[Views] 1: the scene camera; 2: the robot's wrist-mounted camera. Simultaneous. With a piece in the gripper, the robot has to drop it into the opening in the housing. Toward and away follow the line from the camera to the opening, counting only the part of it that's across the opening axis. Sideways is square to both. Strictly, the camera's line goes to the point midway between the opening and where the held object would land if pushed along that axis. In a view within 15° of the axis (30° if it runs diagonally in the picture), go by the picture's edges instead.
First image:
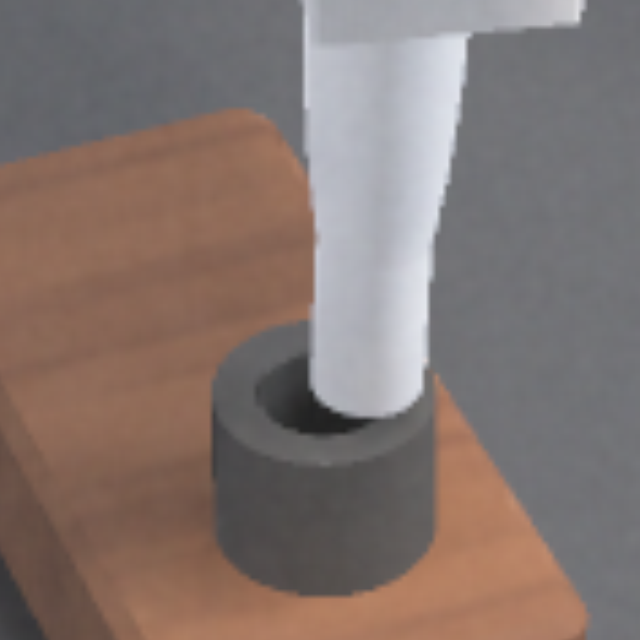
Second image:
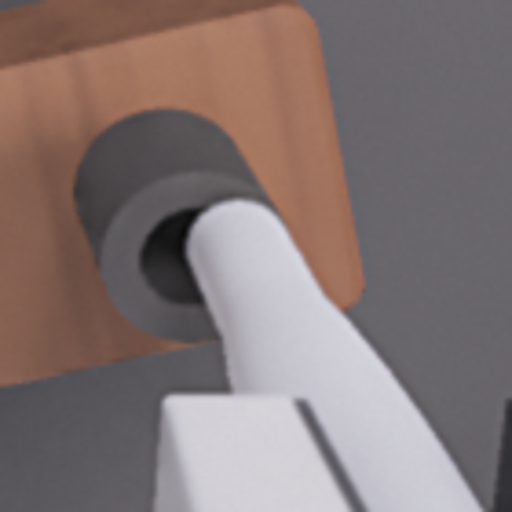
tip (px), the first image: [366, 384]
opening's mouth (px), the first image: [324, 391]
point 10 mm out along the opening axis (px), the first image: [323, 278]
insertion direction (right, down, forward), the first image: [-0.02, 0.78, 0.62]
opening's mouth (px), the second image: [195, 258]
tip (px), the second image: [236, 245]
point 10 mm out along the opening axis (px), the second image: [229, 327]
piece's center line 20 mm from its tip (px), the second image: [305, 381]
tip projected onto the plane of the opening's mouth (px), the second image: [228, 230]
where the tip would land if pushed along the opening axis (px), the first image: [366, 411]

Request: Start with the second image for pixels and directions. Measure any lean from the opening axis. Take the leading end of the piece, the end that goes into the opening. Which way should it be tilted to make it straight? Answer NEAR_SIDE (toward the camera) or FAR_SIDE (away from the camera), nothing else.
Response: NEAR_SIDE

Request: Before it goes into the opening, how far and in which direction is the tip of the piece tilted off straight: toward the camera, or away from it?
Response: 4° away from the camera

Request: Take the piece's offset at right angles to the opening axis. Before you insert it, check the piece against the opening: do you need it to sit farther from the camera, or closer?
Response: Farther

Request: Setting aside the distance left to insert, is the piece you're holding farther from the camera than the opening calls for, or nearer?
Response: Nearer

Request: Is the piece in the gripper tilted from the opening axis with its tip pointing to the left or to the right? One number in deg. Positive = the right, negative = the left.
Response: 1

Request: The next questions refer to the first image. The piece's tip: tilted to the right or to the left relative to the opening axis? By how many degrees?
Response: 3 degrees left

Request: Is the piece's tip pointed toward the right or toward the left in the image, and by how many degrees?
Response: Toward the left, 3°

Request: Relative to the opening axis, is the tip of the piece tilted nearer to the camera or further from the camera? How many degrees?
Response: 3 degrees nearer

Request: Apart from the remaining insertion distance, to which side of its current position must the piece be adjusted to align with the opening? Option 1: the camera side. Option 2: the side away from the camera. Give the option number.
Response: 2

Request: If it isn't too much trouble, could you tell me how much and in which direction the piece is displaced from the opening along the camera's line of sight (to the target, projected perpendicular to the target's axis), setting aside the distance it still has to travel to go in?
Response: 2.1 mm toward the camera
